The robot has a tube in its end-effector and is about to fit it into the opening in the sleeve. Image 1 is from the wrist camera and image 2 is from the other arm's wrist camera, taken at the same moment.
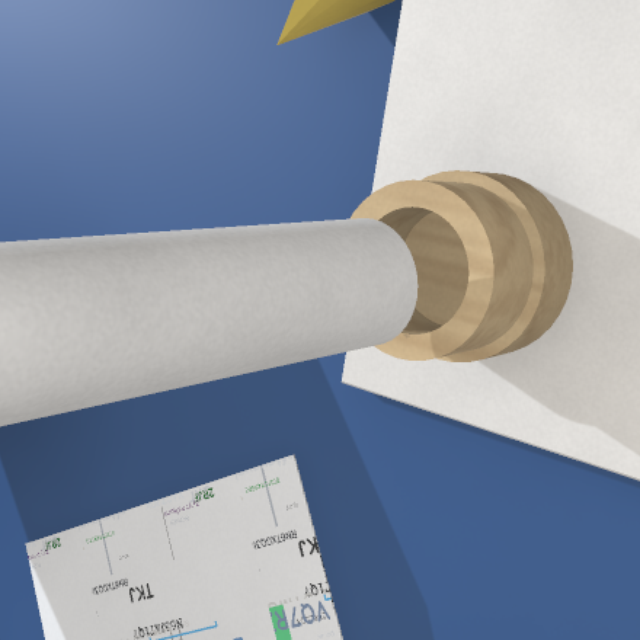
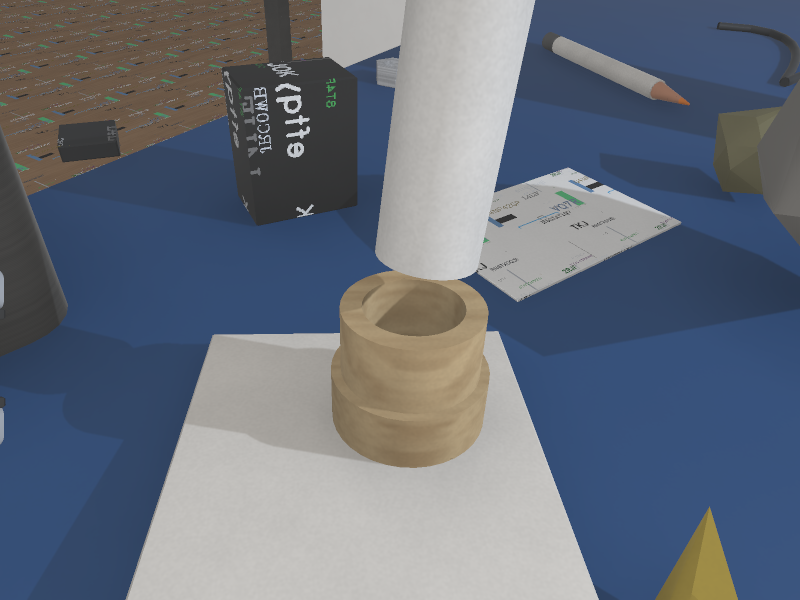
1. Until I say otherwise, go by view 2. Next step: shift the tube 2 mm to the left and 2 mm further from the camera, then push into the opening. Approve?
No. That move goes the wrong way. Swing the tube's rear end 5.2° to the left and 4.1° nearer to the camera, pivoting on its tip. Move the tube 2 mm to the left and 2 mm nearer to the camera. Then slide it straight in.
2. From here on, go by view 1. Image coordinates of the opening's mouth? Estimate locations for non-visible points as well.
(411, 270)
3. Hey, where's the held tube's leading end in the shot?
(365, 282)
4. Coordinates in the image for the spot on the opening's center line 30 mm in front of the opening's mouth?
(301, 280)
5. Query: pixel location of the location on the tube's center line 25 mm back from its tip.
(250, 298)
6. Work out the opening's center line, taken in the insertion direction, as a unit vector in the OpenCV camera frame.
[0.55, -0.06, 0.83]
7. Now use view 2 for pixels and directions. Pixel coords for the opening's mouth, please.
(414, 305)
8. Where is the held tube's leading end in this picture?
(426, 256)
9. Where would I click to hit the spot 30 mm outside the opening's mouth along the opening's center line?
(423, 155)
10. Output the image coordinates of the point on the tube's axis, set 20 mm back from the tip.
(444, 151)
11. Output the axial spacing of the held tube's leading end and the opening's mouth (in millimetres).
10
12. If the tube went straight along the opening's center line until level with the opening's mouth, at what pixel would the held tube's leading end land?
(423, 301)
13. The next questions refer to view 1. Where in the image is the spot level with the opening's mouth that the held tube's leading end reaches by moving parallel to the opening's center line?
(398, 278)
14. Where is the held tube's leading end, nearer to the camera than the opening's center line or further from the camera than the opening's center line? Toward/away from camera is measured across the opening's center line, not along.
Further
